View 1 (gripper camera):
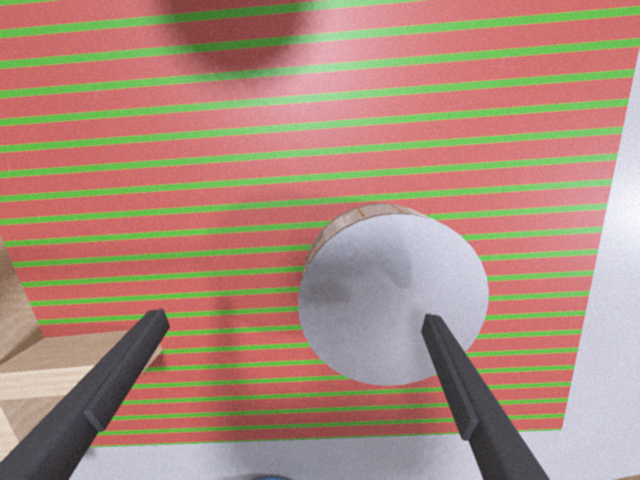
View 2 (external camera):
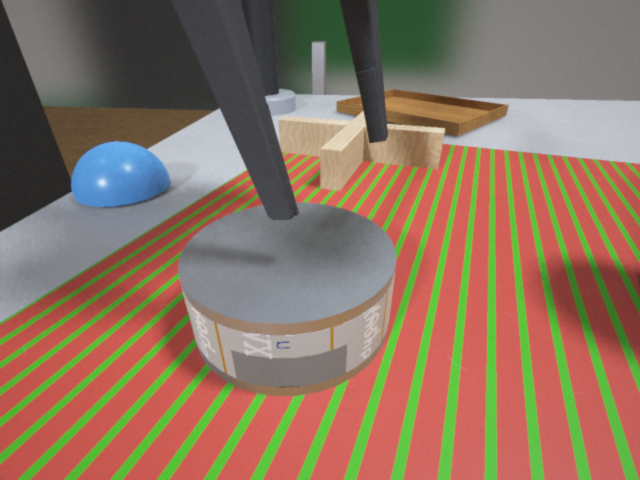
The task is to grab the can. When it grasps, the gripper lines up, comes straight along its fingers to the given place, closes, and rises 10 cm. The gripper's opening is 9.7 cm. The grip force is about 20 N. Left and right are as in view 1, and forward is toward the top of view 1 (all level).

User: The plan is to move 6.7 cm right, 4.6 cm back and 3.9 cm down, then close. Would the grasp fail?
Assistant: Yes
